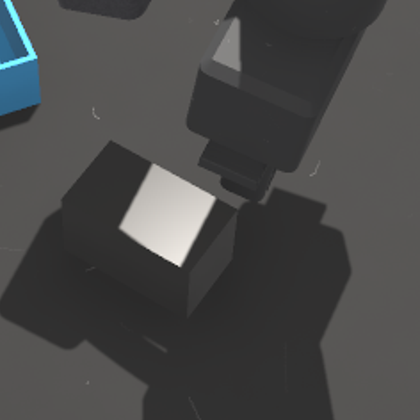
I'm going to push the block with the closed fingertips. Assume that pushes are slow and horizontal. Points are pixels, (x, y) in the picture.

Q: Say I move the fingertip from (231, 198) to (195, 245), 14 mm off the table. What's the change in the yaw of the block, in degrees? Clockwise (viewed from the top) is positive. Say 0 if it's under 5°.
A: 26

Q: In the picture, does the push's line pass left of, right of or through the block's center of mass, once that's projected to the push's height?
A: Right of it

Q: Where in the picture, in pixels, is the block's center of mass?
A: (148, 230)

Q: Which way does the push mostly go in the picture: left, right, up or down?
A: down
